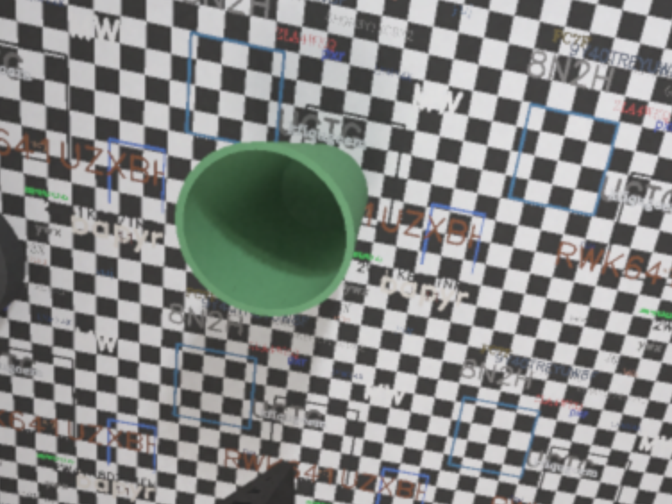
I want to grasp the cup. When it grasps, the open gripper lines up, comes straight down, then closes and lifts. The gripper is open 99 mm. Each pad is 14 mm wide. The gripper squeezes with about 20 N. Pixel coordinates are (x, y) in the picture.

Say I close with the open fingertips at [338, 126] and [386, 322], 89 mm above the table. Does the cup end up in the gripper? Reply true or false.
false
